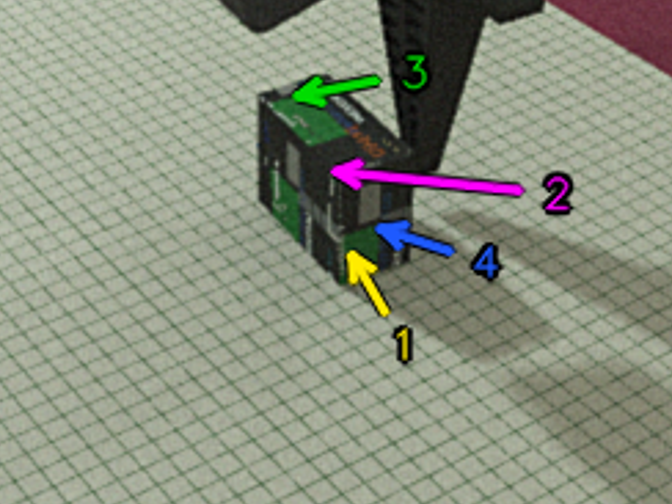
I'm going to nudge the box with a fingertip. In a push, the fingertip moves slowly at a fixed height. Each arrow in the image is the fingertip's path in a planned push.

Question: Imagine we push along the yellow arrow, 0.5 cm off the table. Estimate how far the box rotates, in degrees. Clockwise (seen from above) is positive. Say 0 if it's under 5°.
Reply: 0
